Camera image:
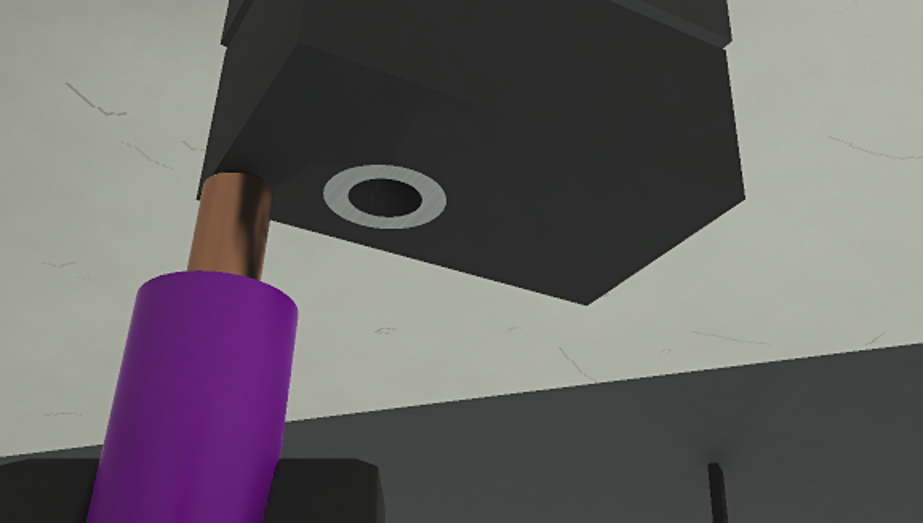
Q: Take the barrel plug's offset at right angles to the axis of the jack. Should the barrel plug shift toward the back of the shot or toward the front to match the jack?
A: Toward the back
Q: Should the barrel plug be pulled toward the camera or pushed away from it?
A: pushed
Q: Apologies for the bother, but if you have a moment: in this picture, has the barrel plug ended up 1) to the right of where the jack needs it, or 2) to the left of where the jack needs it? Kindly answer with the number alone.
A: 2
